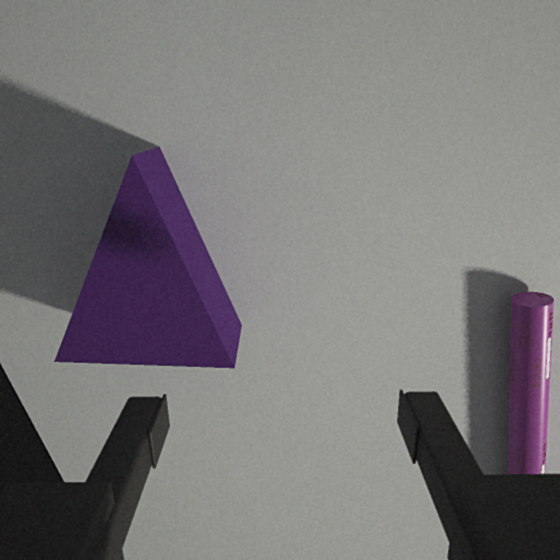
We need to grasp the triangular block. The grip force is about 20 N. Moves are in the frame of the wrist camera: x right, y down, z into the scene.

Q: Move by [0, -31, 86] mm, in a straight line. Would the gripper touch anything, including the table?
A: Yes

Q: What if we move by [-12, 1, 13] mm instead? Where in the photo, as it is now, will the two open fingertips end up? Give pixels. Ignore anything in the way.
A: [137, 402] and [345, 398]

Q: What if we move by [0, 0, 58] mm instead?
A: [203, 369] and [361, 366]
